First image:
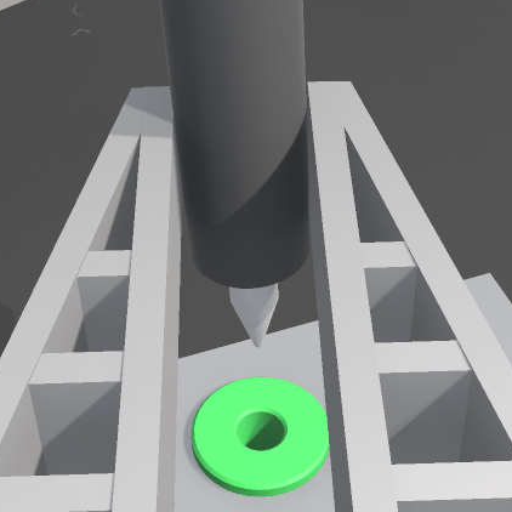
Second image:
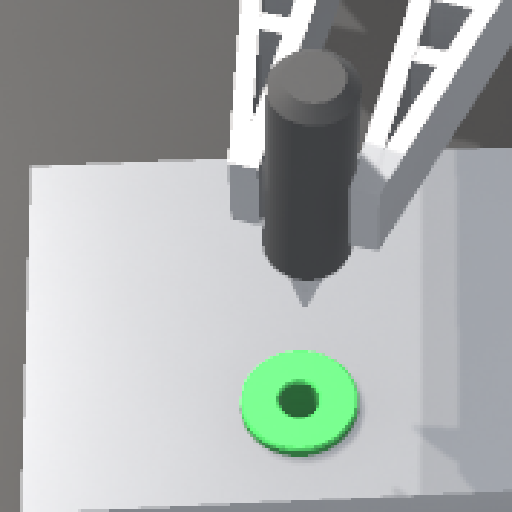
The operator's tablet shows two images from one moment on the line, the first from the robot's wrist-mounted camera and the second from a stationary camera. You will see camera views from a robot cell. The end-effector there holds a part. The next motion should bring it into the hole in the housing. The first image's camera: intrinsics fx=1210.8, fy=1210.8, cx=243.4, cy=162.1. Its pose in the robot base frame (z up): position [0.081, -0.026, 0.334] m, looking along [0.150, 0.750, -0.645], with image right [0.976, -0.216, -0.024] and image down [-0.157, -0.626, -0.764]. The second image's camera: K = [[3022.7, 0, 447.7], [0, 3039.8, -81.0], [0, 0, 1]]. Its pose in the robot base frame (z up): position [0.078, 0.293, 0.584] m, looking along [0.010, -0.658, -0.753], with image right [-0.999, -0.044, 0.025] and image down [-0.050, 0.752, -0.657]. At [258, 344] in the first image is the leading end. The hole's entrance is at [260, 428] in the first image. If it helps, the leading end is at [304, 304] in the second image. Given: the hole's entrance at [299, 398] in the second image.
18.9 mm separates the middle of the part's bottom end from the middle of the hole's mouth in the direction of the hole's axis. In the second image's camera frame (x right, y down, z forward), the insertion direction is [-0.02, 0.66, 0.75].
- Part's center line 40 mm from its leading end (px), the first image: [234, 38]
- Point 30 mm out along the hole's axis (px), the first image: [256, 249]
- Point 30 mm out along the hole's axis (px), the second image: [296, 278]
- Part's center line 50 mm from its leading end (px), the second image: [314, 82]
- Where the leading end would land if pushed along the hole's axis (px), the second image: [306, 379]
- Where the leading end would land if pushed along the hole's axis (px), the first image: [260, 451]
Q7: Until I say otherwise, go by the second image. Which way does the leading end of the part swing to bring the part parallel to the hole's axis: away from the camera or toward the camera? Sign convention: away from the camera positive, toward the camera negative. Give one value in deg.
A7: -0.6
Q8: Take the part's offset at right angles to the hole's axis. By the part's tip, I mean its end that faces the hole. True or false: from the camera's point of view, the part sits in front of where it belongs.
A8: False
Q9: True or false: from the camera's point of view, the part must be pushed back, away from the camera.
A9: False
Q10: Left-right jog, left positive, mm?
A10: 1.0 mm
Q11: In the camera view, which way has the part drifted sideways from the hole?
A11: To the right
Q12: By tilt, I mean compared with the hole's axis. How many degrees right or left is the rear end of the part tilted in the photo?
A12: 1.9° right.
